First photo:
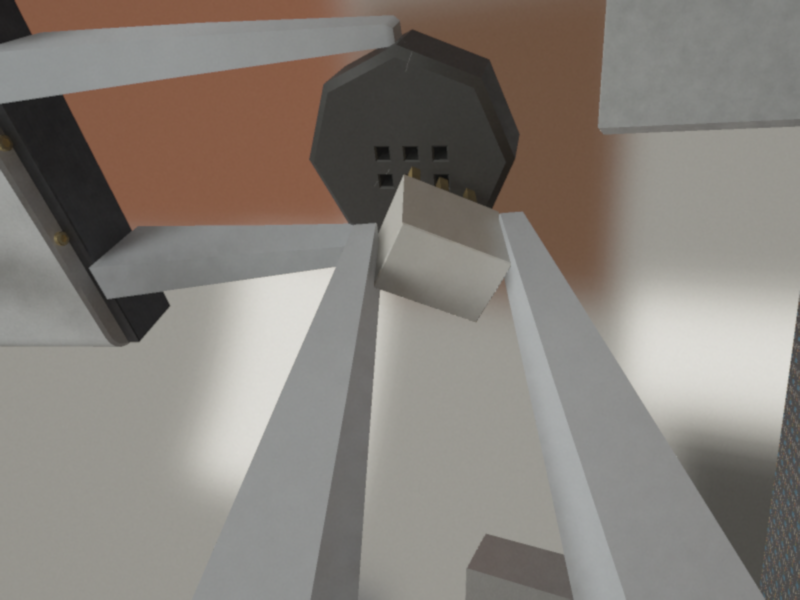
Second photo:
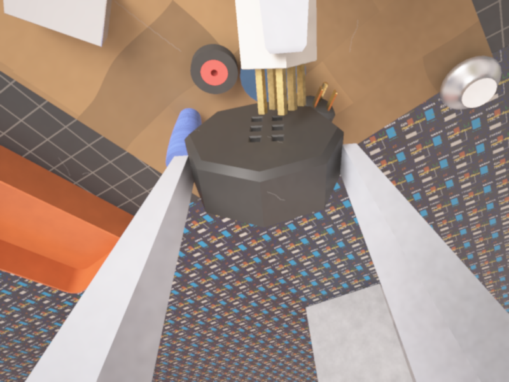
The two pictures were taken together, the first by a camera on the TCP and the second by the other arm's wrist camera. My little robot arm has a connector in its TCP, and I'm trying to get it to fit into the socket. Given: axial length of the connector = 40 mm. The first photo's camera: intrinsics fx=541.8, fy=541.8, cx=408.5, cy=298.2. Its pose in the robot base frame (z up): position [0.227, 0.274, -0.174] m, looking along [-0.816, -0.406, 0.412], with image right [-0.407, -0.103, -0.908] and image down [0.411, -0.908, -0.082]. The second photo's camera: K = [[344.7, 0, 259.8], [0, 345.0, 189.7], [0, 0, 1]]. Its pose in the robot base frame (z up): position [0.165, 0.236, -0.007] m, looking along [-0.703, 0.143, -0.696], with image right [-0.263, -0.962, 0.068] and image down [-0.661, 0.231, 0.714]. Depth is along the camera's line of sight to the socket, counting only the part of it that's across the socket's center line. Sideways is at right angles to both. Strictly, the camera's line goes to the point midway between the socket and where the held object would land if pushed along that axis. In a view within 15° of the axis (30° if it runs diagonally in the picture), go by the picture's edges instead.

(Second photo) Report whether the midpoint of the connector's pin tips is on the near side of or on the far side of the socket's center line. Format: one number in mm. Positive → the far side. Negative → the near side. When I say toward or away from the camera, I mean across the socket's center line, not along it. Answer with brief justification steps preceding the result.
The second photo: leading end at (283,109), socket at (267,128)
The first photo: leading end at (435,195), socket at (412,168)
Let g be the gap along the axis, d the offset away from the second photo's camera, and s the offset to the right in the second photo
s ≈ 6.3 mm
In the second photo it looks 6.5 mm out along the axis: 0.9 g + 0.44 d - 0.01 s = 6.5
In the first photo it looks 9.0 mm across the axis (right is positive): 0.84 d + 0.54 s = 9.0
Solving: g = 4.0 mm, d = 6.7 mm
Answer: 6.7
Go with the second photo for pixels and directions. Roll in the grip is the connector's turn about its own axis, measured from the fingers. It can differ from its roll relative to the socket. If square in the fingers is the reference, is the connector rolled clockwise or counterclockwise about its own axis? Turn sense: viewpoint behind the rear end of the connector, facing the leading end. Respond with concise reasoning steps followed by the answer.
Across its leading end, its midline runs from (270,108) to (295,109)
Square in the fingers, that would run from (269,110) to (297,108)
So it's rolled about 28° clockwise
Answer: clockwise
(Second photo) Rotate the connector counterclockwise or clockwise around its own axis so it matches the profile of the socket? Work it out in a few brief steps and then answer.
Across its leading end, its midline runs from (270,108) to (295,109)
Matched to the socket, that would run from (269,110) to (297,108)
So it's rolled about 28° clockwise
Answer: counterclockwise
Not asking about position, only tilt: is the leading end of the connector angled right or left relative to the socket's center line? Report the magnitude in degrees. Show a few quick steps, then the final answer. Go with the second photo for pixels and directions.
Leading end at (283,109)
10 mm back along its center line: (281,81)
If it were straight, that would be at (282,82)
The difference has a component of 0.3 px left
At about 2.79 px/mm, that's 0.3 / 2.79 = 0.1 mm
Its rear end leans asin(0.1 / 10) = 1° that way, so its leading end points right
Answer: 1 degree right
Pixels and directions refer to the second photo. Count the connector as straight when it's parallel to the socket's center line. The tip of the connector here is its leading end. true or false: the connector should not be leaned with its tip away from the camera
false
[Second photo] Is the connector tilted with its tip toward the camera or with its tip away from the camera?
It's tilted 12° with its tip toward the camera.
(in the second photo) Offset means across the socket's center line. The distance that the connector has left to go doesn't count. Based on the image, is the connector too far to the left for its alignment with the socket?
No
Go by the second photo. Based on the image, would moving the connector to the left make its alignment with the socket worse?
No
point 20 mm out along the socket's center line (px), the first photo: (394,201)
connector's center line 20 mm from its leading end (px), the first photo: (438,230)
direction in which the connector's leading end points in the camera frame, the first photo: [0.01, -0.58, 0.81]
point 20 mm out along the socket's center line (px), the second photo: (263,73)
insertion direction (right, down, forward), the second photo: [0.07, 0.80, 0.59]
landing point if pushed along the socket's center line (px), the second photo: (283,119)
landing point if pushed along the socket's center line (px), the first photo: (438,188)
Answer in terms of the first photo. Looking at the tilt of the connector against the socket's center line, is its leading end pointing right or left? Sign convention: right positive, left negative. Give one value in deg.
-11
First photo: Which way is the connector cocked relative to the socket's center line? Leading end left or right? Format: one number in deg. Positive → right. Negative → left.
-11
